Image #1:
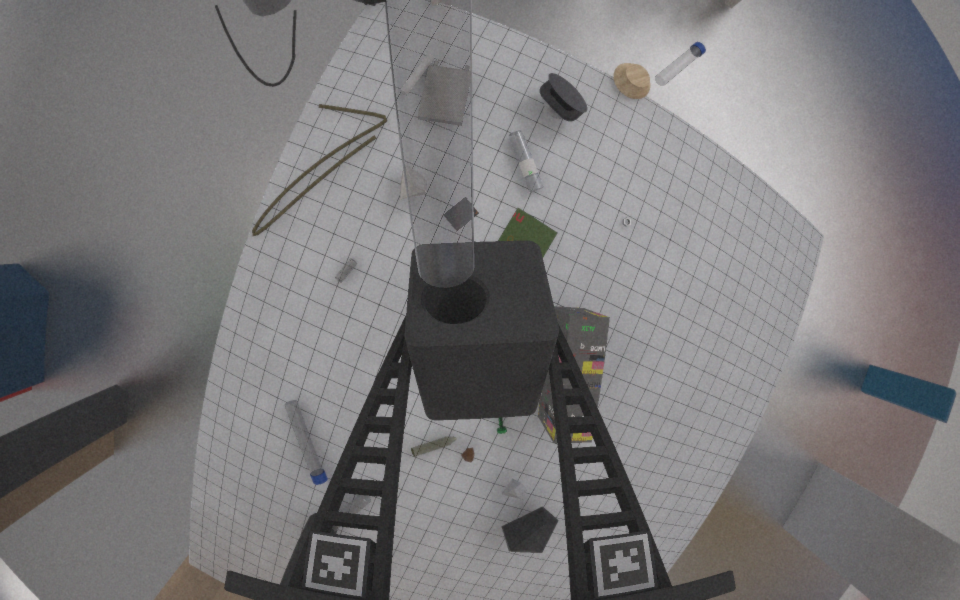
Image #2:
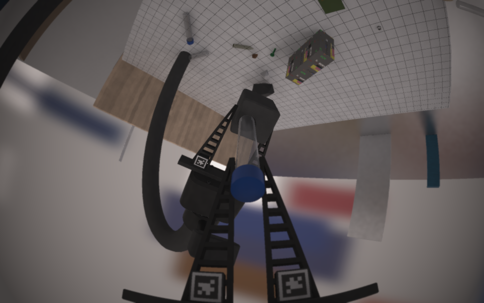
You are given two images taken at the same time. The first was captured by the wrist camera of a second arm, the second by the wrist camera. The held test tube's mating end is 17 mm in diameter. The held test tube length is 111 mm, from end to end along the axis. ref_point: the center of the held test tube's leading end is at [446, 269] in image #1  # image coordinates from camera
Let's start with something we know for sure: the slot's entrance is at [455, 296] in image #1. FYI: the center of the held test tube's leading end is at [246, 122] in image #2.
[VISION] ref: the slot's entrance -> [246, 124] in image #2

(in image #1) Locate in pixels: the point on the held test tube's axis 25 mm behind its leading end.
[440, 201]
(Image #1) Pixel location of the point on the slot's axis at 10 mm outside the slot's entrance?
[453, 274]
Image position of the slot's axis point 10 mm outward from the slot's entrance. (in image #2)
[247, 127]
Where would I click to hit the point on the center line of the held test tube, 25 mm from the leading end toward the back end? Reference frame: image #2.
[246, 131]
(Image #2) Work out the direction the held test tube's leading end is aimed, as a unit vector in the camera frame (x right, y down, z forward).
[0.01, -0.49, 0.87]
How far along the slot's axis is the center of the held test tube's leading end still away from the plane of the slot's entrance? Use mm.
7.7 mm
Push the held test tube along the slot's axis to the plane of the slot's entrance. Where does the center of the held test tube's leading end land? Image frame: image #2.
[246, 119]
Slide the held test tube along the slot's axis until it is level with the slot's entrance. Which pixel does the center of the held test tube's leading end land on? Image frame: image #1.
[447, 286]
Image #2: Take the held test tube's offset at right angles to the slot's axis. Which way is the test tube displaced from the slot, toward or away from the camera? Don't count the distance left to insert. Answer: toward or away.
toward
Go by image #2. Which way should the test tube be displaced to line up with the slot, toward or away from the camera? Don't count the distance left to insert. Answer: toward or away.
away
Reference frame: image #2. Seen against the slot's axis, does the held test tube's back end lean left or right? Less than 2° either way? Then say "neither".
neither
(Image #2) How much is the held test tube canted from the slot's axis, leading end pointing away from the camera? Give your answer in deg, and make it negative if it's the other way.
0
